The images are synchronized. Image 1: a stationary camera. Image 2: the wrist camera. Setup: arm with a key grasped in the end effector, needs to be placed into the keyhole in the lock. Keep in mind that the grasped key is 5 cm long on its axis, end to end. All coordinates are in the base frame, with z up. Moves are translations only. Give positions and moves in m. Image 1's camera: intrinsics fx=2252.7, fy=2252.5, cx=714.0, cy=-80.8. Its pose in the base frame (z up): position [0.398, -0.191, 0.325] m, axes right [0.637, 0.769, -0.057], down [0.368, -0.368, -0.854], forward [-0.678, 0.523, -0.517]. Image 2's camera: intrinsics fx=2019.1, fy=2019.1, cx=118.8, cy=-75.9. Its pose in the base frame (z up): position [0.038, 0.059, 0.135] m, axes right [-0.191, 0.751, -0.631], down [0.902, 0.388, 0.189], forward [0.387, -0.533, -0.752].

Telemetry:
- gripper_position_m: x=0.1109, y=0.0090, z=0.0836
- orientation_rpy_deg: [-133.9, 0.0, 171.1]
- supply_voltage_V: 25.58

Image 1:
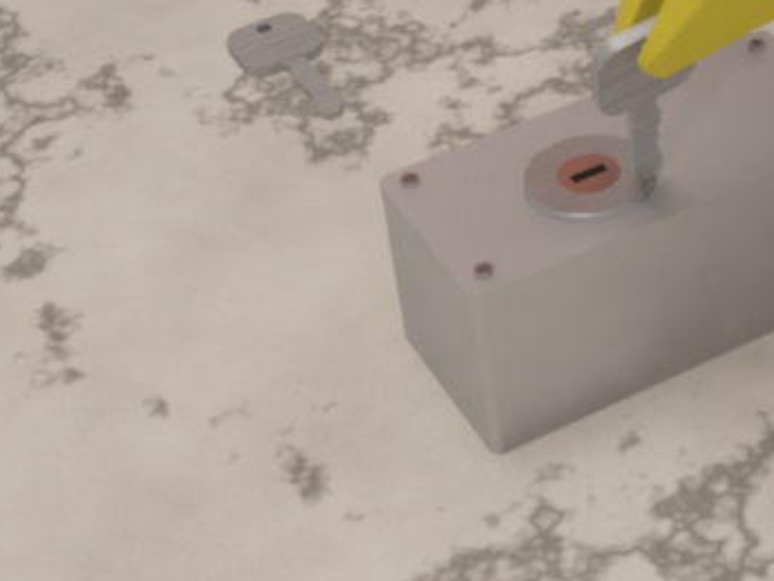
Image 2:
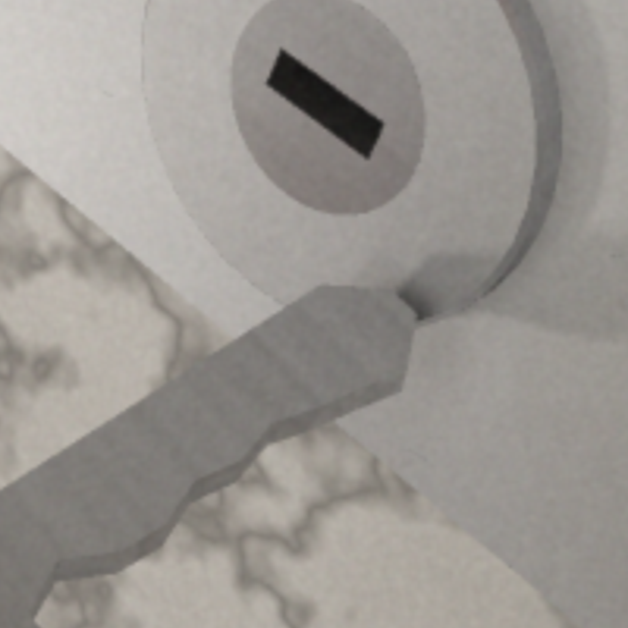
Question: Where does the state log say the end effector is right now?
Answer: x=0.1109, y=0.0090, z=0.0836
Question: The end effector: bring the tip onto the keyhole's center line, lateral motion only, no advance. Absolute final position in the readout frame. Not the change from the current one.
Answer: x=0.1017, y=0.0007, z=0.0836
